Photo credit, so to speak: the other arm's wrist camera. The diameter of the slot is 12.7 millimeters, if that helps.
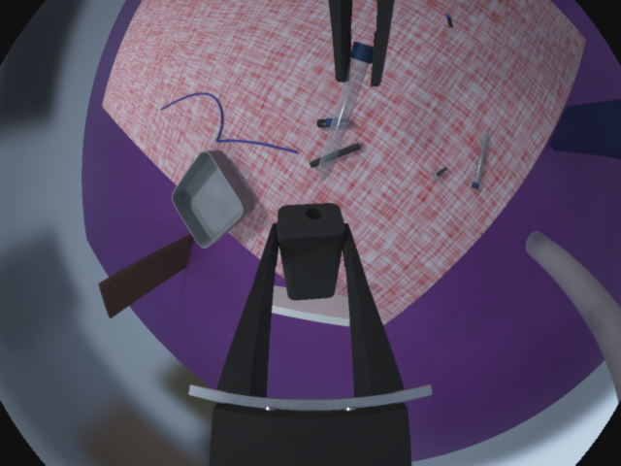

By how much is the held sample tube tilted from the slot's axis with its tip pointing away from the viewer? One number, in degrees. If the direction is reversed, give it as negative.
5
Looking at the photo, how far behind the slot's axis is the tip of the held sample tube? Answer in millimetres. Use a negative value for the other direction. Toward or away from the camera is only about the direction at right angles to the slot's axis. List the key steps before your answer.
Tip at [321, 180], slot at [314, 212]
Gap along the axis ≈ 19.7 mm
Pushed straight in, it lands at [321, 202]
Its miss has a component of 10.4 px away from the viewer
Scale that way ≈ 0.84 px/mm
Offset = 10.4 / 0.84 = 12.4 mm
=> 12.4
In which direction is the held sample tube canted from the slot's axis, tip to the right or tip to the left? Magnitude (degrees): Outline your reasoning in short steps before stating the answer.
Tip at [321, 180]
50 mm back along its center line: [342, 115]
If it were straight, that would be at [323, 111]
The difference has a component of 18.3 px to the right
At about 1.69 px/mm, that's 18.3 / 1.69 = 10.8 mm
Its tail end leans asin(10.8 / 50) = 12° that way, so its tip points to the left
=> left, 12°
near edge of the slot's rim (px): [314, 218]
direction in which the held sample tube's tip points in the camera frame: [-0.21, 0.62, 0.75]
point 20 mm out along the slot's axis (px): [315, 189]
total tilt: 13°
